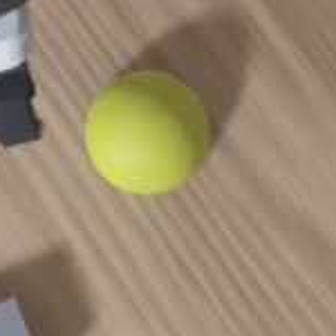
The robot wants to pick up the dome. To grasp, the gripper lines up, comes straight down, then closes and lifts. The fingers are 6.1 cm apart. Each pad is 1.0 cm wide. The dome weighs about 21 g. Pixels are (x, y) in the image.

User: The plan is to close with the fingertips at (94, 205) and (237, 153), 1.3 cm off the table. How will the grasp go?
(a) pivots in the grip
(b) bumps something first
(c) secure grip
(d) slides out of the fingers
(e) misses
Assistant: d
